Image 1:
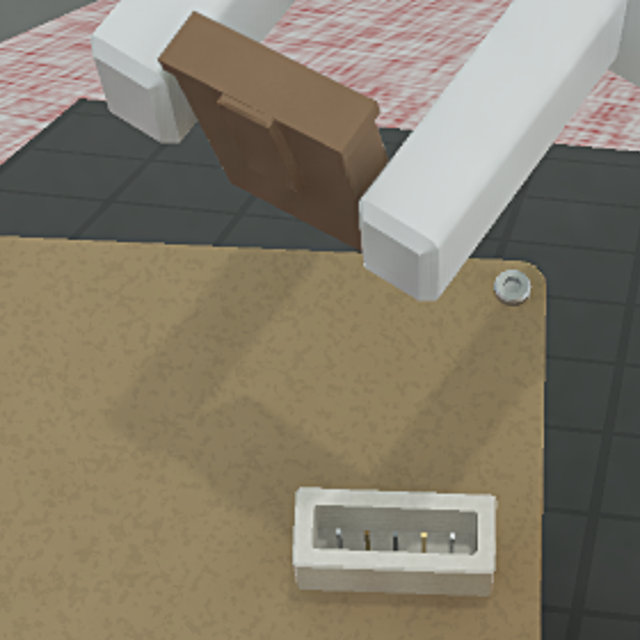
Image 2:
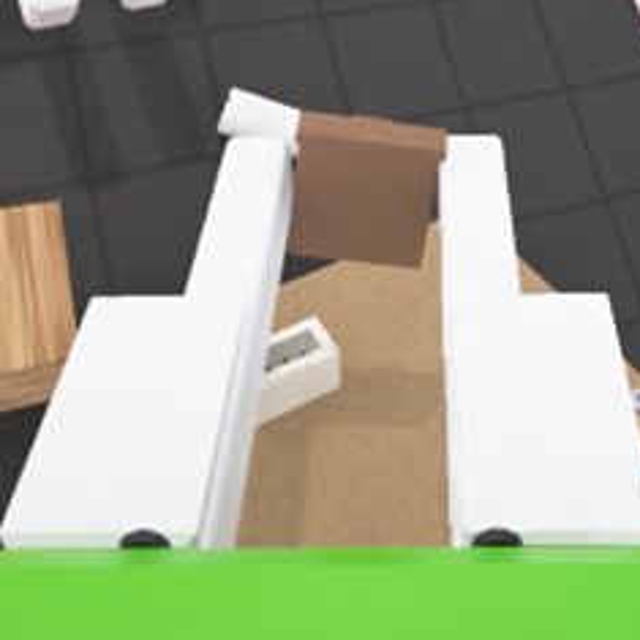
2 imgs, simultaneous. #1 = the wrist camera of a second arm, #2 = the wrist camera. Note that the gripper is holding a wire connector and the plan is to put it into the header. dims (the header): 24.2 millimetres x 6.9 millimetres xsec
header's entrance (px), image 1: [395, 529]
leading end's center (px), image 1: [319, 201]
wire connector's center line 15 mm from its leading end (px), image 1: [288, 132]
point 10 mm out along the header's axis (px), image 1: [394, 505]
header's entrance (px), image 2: [266, 359]
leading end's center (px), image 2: [354, 250]
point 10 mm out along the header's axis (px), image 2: [262, 326]
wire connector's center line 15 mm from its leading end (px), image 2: [365, 180]
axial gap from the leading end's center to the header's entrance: 46.5 mm
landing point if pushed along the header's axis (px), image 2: [363, 424]
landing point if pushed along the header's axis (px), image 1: [336, 365]
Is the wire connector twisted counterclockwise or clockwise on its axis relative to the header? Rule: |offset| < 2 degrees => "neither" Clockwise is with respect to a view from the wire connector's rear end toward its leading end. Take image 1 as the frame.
clockwise
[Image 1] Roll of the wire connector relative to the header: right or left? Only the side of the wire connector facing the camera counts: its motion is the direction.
left
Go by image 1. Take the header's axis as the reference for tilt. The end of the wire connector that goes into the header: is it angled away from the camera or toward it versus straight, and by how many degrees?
Toward the camera, 2°
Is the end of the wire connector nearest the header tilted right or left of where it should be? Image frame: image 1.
right
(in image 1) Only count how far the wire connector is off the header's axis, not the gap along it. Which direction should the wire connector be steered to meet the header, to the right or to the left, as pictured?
It should be steered to the right.
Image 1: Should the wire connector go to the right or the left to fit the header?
It should go to the right.
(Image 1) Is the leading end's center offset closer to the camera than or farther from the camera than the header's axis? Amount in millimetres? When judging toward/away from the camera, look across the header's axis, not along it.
27.0 mm farther
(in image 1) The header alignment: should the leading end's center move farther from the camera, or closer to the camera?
closer
